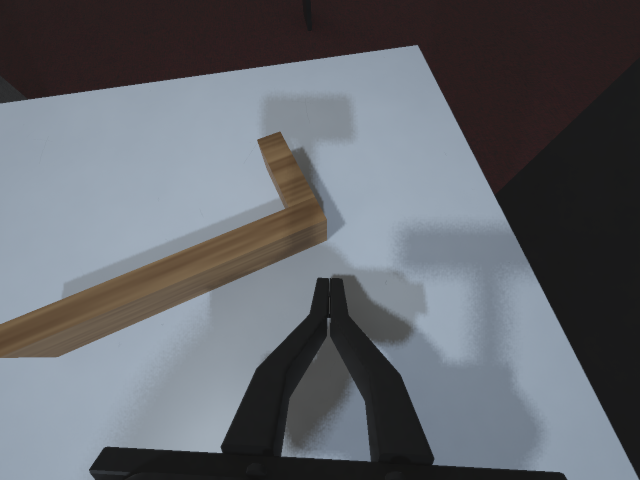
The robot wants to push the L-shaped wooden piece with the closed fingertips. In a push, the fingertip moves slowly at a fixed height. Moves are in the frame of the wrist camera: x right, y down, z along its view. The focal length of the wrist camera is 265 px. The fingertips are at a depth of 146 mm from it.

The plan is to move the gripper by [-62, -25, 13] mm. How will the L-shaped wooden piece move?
It slides, and turns counterclockwise by about 10° (seen from above).
